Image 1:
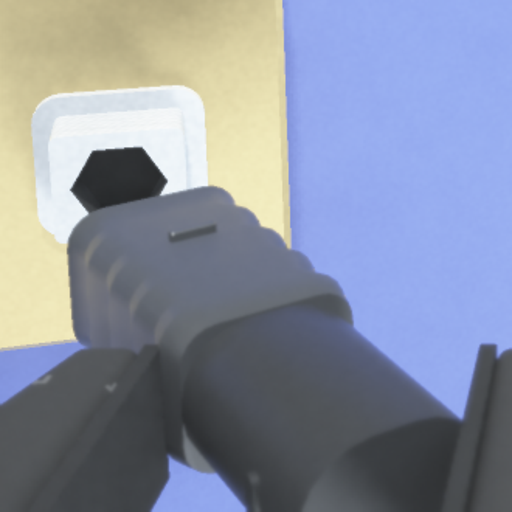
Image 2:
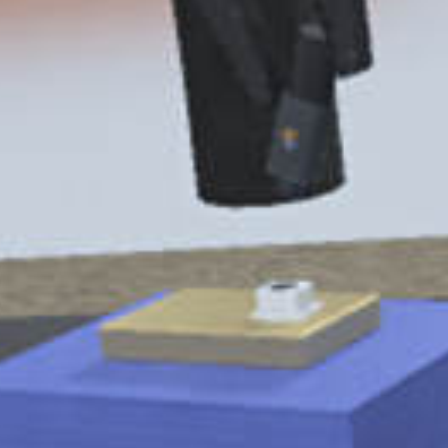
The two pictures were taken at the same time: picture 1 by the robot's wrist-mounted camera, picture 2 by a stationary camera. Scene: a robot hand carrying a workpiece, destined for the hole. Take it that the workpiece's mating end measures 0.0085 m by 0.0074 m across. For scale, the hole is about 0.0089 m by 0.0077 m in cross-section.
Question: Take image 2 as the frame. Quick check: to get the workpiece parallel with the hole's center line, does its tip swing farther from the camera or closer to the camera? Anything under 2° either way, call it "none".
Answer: Closer
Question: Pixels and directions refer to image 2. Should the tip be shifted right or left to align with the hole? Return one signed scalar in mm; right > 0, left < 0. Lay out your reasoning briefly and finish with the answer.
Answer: Tip at (290, 191), hole at (284, 286)
Gap along the axis ≈ 25.2 mm
Pushed straight in, it lands at (299, 282)
Its miss has a component of 15.9 px right
Scale that way ≈ 3.69 px/mm
Offset = 15.9 / 3.69 = 4.3 mm
So: -4.3
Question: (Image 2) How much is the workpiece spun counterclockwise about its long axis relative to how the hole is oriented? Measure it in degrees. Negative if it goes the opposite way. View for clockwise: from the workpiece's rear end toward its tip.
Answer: 0
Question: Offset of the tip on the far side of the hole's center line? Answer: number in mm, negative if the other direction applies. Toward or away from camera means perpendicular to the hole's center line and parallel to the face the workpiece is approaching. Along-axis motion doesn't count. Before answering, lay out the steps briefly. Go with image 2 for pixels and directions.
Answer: Image 2: tip at (290, 191), hole at (284, 286)
Image 1: tip at (134, 243), hole at (119, 185)
Let g be the gap along the axis, d the offset away from image 2's camera, and s the offset to the right in image 2
s ≈ 4.3 mm
In image 2 it looks 25.1 mm out along the axis: 0.97 g + 0.22 d = 25.1
In image 1 it looks 4.7 mm out along the axis: 0.36 g - 0.71 d - 0.61 s = 4.7
Solving: g = 25.3 mm, d = 2.5 mm
So: 2.5
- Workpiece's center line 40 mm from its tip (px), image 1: (355, 466)
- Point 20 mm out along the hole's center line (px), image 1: (109, 270)
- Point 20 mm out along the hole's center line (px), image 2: (276, 214)
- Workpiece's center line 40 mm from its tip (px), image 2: (319, 52)
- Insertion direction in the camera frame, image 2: [0.10, 0.97, 0.20]
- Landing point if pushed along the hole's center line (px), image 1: (142, 140)
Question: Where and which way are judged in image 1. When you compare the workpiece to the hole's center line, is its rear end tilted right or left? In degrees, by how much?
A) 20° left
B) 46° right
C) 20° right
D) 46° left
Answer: C
